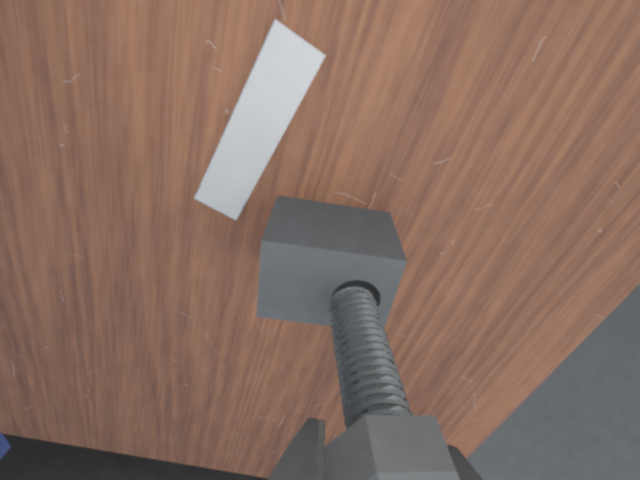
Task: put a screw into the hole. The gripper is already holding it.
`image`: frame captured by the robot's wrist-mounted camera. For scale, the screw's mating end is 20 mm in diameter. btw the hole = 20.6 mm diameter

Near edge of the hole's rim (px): (354, 280)

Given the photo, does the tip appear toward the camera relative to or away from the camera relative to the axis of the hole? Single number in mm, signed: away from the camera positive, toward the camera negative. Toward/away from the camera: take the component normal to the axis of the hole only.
1.0

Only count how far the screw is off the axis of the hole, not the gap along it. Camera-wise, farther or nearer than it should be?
Farther
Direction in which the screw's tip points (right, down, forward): [-0.09, -0.52, 0.85]
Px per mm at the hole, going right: 2.4
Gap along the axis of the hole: 1.1 mm

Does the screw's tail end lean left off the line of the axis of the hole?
No

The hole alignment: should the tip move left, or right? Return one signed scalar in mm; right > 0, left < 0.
2.0

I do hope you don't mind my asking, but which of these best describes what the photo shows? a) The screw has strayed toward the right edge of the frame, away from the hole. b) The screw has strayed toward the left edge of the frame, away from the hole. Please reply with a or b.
b
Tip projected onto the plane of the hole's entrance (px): (351, 302)
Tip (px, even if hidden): (351, 303)
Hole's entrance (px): (356, 300)
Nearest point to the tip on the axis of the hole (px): (356, 301)
